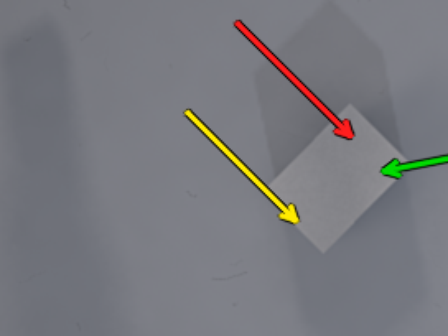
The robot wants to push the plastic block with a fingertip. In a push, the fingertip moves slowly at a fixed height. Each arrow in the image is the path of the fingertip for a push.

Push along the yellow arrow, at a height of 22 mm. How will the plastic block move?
It slides, and turns counterclockwise by about 45° (seen from above).
